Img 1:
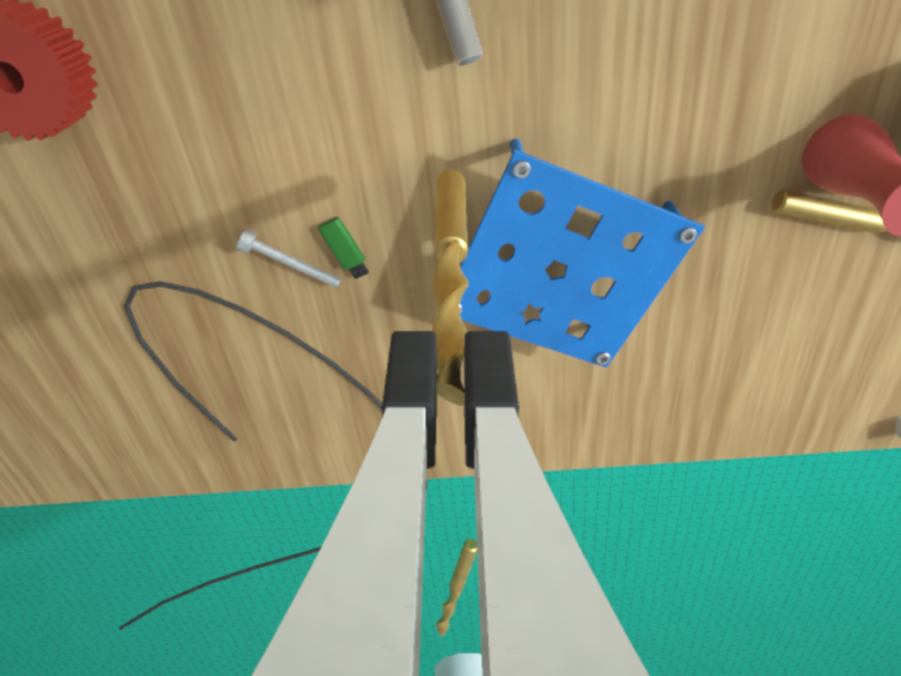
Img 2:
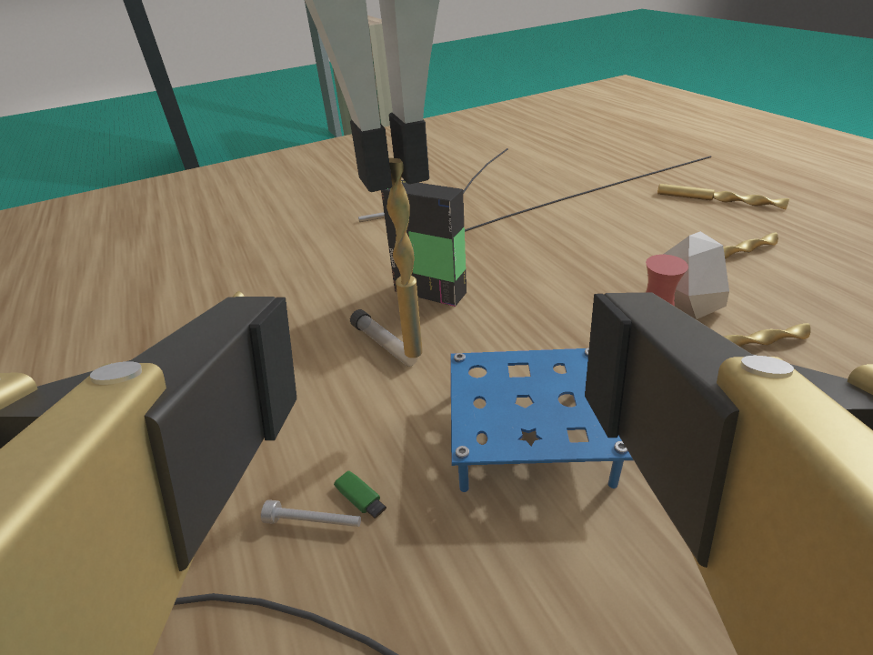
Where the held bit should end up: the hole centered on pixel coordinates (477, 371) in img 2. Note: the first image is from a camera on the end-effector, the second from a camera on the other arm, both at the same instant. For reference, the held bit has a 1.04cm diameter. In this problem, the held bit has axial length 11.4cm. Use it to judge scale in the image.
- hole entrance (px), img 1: (531, 202)
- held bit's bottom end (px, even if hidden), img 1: (451, 181)
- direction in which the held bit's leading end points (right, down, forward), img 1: [0.00, -0.63, 0.78]
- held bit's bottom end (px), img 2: (413, 353)
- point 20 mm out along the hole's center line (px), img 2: (476, 344)
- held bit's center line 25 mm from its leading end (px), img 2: (410, 319)
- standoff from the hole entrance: 14.3 mm
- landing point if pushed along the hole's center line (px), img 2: (415, 371)
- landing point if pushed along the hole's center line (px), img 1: (451, 167)

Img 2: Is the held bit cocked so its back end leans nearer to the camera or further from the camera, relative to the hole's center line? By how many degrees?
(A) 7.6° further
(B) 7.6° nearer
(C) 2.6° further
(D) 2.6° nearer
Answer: D

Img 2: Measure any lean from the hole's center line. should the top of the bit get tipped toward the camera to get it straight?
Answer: no

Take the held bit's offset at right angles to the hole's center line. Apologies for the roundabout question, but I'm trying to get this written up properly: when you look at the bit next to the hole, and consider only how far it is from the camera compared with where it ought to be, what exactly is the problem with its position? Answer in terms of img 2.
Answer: It's too far from the camera

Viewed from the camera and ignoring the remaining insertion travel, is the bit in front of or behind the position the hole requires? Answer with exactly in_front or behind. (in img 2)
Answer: behind

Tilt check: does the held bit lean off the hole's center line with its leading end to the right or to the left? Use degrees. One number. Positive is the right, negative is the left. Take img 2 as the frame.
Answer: -0.9

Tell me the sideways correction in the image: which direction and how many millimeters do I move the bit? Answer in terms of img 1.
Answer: Right, 29.9 mm

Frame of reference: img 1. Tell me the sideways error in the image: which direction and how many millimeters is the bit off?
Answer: Left, 29.9 mm
